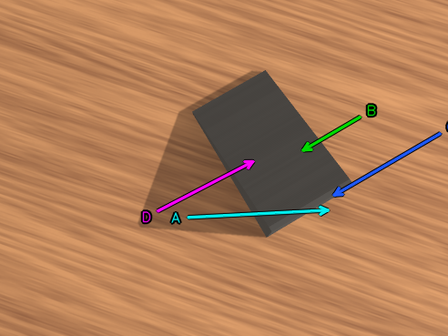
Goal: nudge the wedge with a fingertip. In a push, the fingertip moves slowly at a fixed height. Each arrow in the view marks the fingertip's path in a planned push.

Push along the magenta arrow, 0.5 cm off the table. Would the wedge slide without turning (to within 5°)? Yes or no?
No
